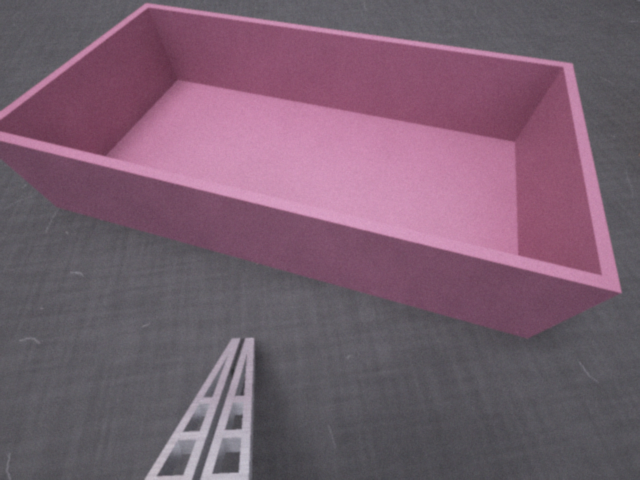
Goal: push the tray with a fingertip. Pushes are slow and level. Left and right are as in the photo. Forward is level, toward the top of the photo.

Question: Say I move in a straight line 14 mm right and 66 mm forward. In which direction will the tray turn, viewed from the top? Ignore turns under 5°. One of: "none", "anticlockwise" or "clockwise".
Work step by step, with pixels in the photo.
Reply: The push goes from [243, 343] to [290, 199].
In the photo, it goes mostly up.
The center of mass is at [301, 151]. Projected to the push's height, it's at [302, 163].
The push's line passes through the center of mass.
Pushing up, through the center of mass, slides it with almost no turn.
Answer: none
